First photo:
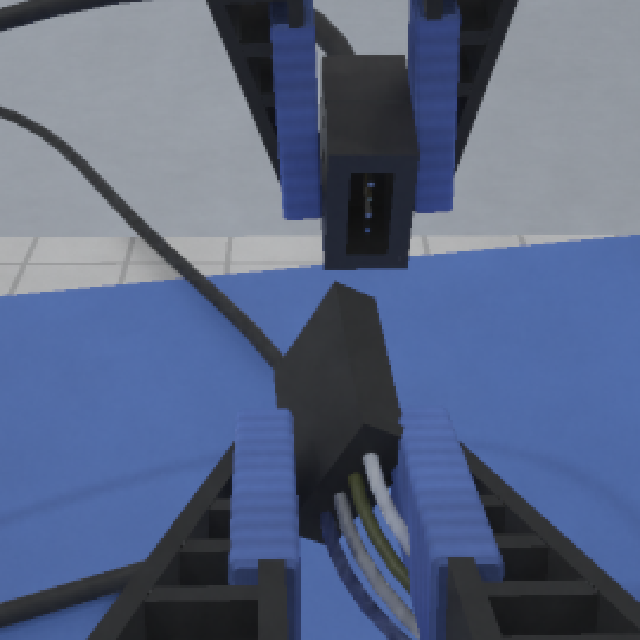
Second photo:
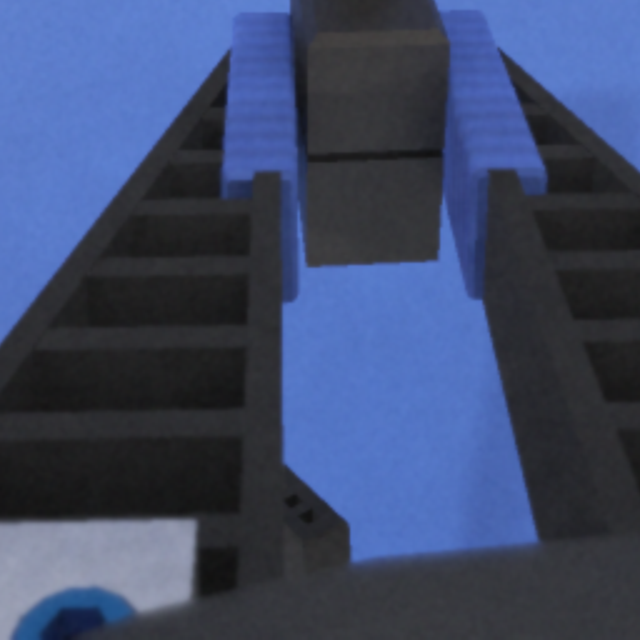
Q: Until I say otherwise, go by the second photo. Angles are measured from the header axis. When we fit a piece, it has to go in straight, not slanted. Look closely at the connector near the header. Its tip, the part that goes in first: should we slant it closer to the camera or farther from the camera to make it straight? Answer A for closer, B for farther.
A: A
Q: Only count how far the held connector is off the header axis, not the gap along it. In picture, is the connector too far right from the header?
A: No
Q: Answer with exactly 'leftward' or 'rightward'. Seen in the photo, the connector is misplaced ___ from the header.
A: leftward
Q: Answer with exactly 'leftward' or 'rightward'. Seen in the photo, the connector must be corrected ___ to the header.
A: rightward
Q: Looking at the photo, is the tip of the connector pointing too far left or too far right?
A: It's pointing too far left.
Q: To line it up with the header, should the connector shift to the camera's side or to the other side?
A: the other side
